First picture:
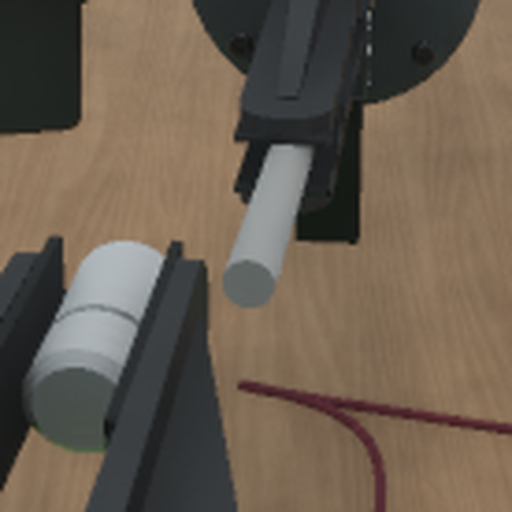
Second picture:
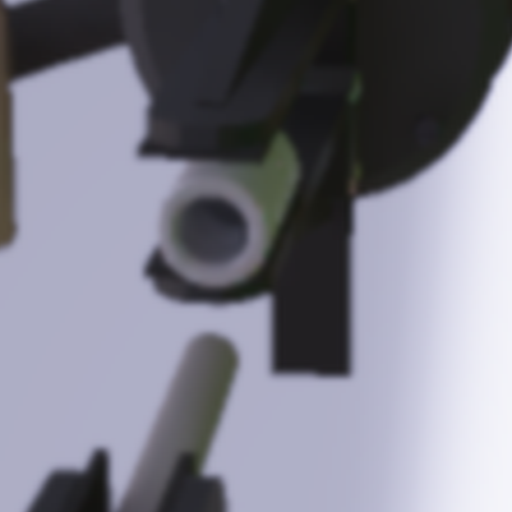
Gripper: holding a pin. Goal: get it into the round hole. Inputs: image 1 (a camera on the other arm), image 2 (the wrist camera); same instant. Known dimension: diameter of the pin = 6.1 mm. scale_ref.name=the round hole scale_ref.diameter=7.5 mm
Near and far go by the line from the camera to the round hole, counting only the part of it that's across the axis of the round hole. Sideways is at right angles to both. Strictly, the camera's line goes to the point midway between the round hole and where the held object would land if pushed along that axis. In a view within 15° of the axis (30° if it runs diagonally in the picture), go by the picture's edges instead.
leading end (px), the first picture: (248, 284)
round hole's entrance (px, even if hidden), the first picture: (129, 287)
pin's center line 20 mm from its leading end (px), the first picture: (270, 217)
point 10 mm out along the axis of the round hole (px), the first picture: (143, 251)
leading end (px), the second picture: (211, 358)
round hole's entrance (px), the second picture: (212, 232)
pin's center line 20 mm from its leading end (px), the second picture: (181, 437)
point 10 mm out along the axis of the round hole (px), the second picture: (197, 261)
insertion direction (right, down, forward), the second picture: [-0.01, -0.47, 0.88]
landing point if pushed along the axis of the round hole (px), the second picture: (213, 354)
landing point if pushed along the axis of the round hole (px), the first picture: (247, 289)
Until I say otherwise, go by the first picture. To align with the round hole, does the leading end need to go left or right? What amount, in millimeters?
12.6 mm left
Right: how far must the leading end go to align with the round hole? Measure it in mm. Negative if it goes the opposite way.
-12.6
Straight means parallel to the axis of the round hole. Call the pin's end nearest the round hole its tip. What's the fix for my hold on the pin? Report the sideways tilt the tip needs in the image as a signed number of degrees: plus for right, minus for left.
2°
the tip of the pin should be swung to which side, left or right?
right
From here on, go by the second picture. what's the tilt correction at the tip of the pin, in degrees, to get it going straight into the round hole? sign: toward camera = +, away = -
-2°
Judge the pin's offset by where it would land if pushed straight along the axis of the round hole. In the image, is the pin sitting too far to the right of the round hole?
Yes
